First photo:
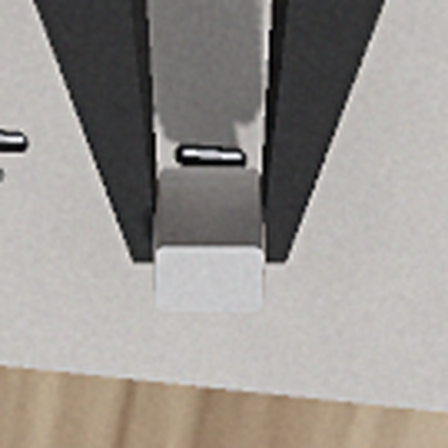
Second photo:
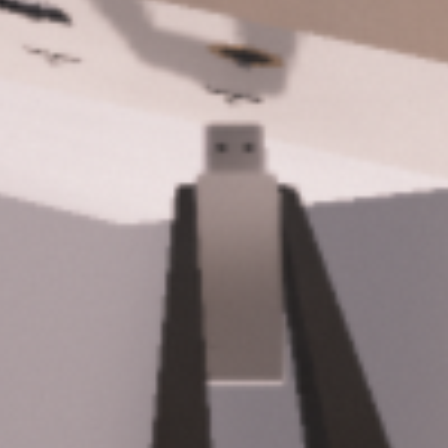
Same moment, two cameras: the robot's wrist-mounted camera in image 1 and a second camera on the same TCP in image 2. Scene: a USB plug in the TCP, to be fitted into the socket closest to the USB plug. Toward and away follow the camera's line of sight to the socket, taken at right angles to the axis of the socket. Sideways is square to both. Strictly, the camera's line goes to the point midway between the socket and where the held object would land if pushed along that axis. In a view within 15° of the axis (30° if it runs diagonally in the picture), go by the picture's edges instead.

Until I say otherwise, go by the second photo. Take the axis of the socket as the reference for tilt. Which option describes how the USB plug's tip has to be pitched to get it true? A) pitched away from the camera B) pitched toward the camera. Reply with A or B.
B

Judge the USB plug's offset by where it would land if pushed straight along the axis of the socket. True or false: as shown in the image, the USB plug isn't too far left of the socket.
True

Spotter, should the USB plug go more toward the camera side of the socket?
Yes

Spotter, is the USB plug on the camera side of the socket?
No

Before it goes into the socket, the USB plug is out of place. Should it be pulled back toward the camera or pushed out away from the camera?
Pulled back

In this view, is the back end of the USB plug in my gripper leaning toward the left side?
No
